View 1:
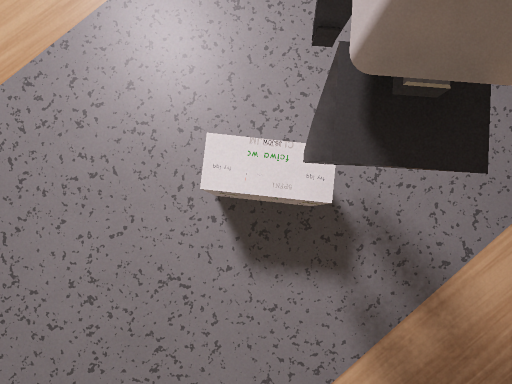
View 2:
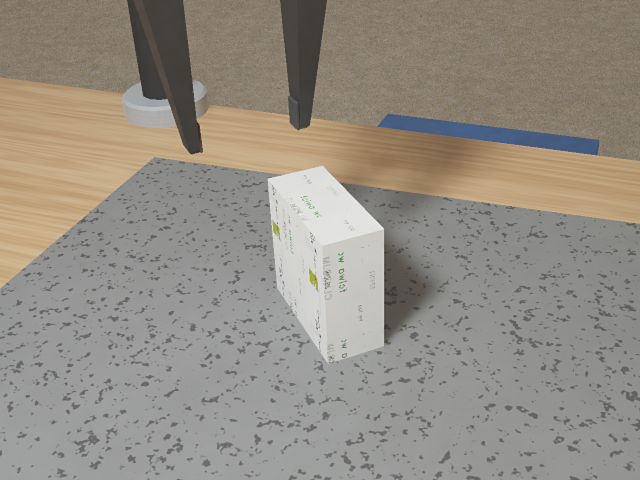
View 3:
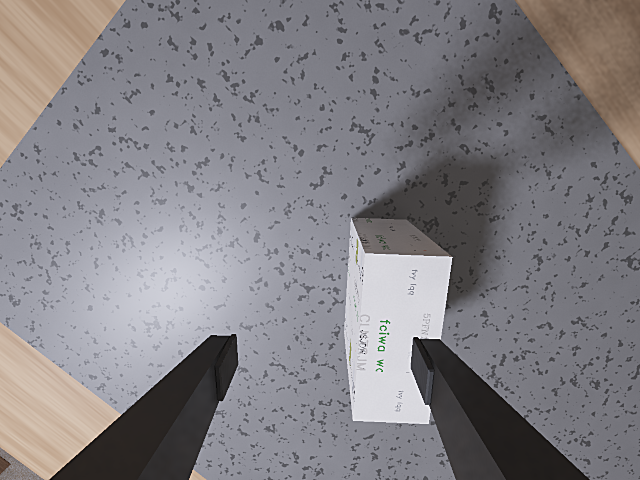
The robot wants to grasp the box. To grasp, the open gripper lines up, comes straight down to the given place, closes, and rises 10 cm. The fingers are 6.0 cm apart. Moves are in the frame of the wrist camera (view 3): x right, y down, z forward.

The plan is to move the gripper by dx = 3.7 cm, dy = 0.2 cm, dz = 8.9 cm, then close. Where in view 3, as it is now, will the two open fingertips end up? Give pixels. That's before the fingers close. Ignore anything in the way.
(334, 304) and (432, 306)

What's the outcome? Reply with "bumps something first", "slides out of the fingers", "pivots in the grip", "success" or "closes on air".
success

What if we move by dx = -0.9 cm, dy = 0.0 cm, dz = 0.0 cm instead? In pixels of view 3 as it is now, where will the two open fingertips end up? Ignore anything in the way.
(210, 349) and (383, 352)

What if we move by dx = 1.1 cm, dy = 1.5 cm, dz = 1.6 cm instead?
(275, 373) and (427, 376)
